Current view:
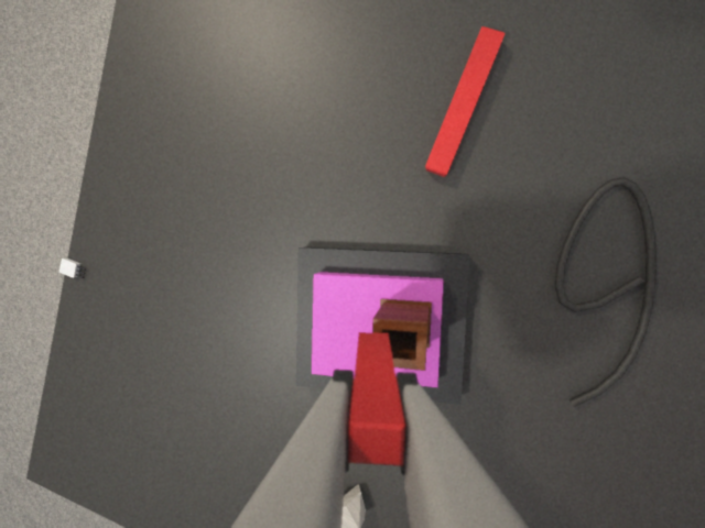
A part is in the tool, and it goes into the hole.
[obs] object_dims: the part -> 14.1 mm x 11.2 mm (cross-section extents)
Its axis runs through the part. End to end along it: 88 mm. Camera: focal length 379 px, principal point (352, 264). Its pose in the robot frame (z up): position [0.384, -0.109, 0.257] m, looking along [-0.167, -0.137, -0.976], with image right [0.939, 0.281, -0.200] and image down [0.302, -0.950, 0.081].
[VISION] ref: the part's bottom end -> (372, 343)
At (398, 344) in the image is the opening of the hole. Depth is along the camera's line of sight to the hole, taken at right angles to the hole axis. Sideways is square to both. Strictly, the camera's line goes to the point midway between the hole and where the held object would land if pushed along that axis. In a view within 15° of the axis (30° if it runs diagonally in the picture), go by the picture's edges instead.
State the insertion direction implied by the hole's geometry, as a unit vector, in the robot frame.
[0.00, 0.00, -1.00]
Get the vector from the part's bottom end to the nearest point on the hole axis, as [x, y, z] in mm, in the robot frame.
[12.1, 2.9, 0.0]
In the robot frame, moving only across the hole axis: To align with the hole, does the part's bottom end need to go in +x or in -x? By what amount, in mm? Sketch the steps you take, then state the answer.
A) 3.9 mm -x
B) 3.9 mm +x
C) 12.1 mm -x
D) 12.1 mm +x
Move right ≈ 11.8 mm, along [1.00, -0.07, 0.00]
Move away from the camera ≈ -3.7 mm, along [-0.07, -1.00, 0.00]
x: 11.8 × 1.0 + -3.7 × -0.07 = 12.1 mm
So: D
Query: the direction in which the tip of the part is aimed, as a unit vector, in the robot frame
[-0.15, -0.04, -0.99]
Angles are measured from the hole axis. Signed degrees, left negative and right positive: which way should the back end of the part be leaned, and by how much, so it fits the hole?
-9°
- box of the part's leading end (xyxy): [360, 333, 385, 353]
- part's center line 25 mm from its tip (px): (373, 361)
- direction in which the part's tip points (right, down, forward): [0.04, -0.09, 1.00]
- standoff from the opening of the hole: 2.8 mm
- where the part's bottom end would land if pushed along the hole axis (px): (373, 341)
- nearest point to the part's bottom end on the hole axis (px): (398, 346)
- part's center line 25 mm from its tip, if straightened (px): (364, 360)
